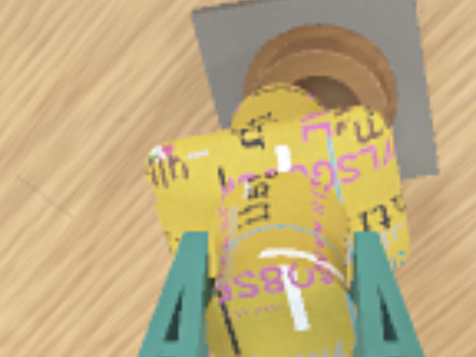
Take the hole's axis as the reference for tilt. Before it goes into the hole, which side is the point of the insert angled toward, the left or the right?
It's angled toward the left.
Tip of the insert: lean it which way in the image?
Right
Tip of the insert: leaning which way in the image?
Left
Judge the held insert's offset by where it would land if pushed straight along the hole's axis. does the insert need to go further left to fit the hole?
no
